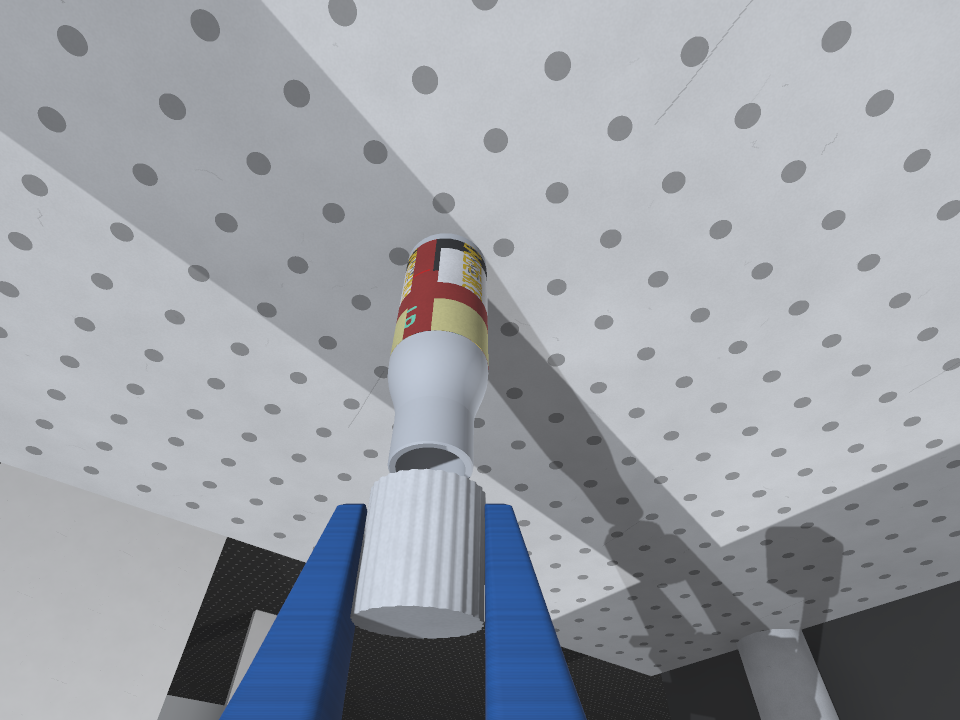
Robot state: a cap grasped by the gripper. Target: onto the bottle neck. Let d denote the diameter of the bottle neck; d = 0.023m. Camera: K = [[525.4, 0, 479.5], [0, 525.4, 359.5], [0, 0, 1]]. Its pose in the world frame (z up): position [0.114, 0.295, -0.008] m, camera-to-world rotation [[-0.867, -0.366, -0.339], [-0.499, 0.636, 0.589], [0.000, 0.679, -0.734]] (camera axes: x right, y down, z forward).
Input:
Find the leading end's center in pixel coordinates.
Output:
(428, 495)
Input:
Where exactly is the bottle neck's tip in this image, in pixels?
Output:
(430, 469)
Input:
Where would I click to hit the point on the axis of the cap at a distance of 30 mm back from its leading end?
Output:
(417, 623)
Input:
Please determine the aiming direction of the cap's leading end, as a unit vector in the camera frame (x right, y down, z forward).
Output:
[0.02, -0.77, 0.63]
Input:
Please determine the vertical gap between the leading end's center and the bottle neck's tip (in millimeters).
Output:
8.2 mm
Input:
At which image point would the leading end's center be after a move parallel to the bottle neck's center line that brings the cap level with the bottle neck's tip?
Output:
(430, 469)
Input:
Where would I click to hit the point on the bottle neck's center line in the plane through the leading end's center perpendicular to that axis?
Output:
(428, 495)
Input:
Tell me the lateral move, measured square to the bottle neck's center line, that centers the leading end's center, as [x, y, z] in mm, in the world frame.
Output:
[0.1, 0.0, 0.0]
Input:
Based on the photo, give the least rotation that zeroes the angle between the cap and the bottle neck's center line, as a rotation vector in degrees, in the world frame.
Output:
[7, 3, 0]
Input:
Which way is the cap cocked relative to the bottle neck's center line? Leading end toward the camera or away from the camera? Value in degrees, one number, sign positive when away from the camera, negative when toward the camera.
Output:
-8
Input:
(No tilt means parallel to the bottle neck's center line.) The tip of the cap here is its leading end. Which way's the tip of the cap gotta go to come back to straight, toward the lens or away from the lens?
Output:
Away
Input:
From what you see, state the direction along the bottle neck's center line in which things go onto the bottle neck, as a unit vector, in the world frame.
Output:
[0.00, 0.00, -1.00]
